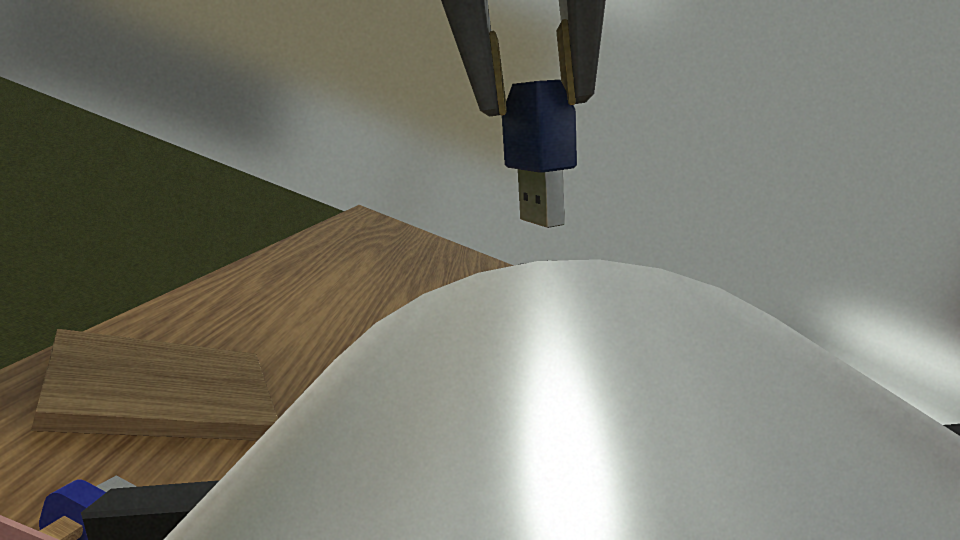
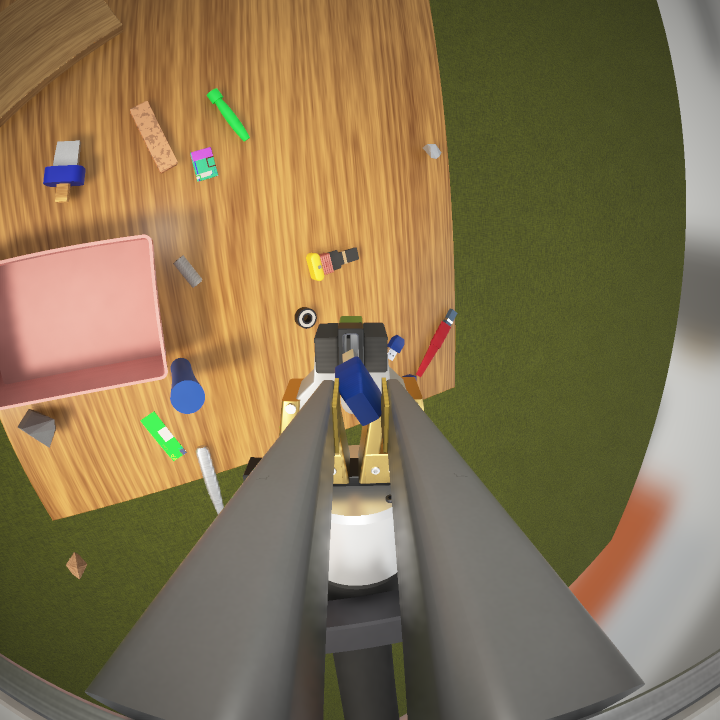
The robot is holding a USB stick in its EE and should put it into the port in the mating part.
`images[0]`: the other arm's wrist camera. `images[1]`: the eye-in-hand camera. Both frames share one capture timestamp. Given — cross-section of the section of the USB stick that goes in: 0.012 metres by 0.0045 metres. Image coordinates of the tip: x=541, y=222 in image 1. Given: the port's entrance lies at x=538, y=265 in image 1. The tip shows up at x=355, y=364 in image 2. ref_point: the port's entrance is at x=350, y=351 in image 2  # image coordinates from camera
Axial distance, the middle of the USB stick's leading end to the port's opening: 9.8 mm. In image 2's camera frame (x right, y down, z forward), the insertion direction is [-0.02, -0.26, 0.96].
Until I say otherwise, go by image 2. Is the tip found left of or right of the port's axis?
Right

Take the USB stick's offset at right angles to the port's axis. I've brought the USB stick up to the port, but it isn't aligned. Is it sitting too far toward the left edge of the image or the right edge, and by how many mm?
The right edge, 2 mm

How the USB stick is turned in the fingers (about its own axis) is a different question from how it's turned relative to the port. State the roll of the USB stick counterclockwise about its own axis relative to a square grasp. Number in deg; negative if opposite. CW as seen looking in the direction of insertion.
29

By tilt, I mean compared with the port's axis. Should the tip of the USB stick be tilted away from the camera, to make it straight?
Yes

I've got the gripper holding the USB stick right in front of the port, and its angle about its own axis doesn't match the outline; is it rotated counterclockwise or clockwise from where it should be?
It's rotated 29° counterclockwise from where it should be.

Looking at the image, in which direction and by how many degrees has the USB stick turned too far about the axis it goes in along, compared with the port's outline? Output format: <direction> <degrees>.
counterclockwise 29

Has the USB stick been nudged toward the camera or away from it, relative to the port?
Away from it

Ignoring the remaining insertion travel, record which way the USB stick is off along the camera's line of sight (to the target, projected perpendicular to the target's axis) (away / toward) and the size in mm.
Away, 2 mm
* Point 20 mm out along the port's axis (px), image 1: x=528, y=177
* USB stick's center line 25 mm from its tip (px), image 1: x=536, y=104
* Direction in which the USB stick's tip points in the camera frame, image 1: [0.07, 0.96, 0.28]
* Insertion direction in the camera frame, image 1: [0.12, 0.99, 0.11]
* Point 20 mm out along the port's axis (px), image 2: x=350, y=366
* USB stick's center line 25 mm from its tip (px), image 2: x=361, y=401
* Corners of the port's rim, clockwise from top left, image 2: x=343, y=334, x=357, y=334, x=357, y=366, x=344, y=367
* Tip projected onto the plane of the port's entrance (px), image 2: x=355, y=356
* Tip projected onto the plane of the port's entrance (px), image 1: x=546, y=265

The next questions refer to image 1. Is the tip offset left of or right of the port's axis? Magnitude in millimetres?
Right, 2 mm

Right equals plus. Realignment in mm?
-2 mm
